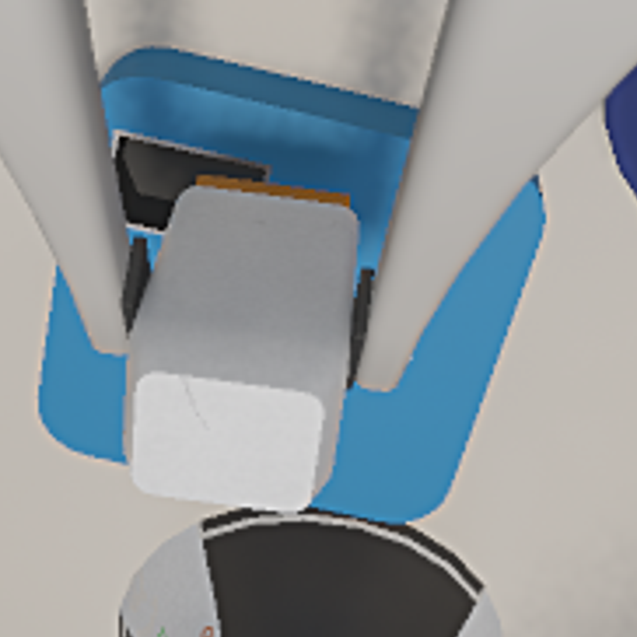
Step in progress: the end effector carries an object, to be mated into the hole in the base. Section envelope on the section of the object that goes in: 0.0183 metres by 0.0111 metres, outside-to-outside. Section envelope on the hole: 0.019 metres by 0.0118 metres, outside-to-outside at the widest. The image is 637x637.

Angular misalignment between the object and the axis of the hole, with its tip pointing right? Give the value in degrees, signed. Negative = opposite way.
0

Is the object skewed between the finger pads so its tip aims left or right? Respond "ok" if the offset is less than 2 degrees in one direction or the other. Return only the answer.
ok

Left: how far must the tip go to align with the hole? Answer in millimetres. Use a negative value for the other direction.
11

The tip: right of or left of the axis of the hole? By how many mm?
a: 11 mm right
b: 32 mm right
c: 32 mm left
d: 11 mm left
a

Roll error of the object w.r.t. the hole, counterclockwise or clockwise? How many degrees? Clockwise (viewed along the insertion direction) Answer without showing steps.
counterclockwise, 6 degrees

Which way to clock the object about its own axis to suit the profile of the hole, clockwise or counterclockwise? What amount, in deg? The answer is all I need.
clockwise, 6 degrees

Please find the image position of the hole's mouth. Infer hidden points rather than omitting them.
(183, 193)

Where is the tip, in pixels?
(269, 224)

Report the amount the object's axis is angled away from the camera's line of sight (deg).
27 degrees

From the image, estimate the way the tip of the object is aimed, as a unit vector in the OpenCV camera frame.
[0.00, -0.54, 0.84]

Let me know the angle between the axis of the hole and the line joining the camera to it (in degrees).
26 degrees

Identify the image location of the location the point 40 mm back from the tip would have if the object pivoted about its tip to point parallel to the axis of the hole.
(231, 408)

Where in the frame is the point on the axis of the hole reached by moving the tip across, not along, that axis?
(174, 218)

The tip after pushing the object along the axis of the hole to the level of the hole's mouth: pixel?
(275, 198)
